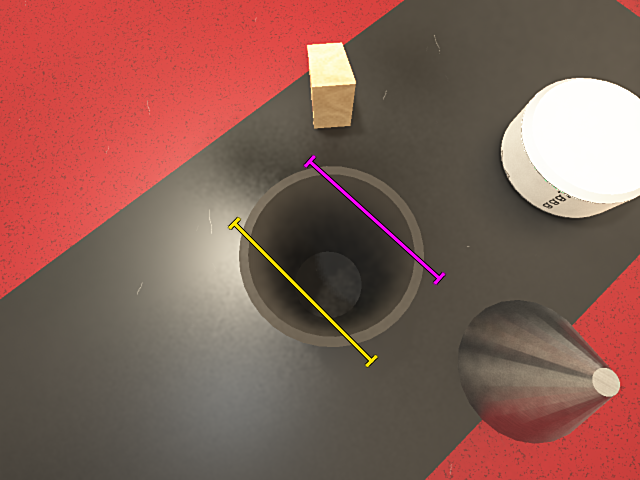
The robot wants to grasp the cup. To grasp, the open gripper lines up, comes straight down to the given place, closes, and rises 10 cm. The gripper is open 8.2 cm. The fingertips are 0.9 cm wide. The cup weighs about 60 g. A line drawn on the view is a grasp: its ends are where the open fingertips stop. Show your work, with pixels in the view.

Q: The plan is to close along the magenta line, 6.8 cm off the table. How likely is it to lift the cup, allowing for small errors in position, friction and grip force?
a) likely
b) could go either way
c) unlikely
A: Open fingertips: [309, 161] and [439, 278]
Way in: clear.
The fingers overlap it by 2.9 cm from their tips.
They meet a corner or a slope.
That's too steep for friction to hold.
Answer: c
